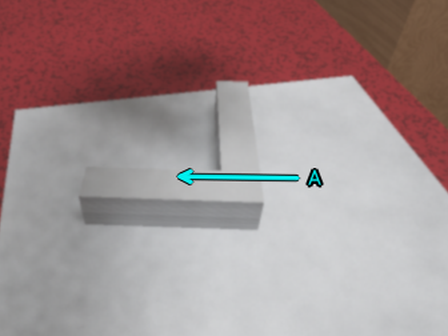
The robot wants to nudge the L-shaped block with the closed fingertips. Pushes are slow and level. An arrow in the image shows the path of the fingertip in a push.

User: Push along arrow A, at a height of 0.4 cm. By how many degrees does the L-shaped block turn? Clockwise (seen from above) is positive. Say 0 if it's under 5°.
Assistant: 0

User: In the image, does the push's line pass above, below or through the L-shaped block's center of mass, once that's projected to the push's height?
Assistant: Through it

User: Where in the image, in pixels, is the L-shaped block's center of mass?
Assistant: (203, 166)

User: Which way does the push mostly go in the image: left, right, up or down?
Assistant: left

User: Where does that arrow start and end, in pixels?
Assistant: From (297, 178) to (180, 176)
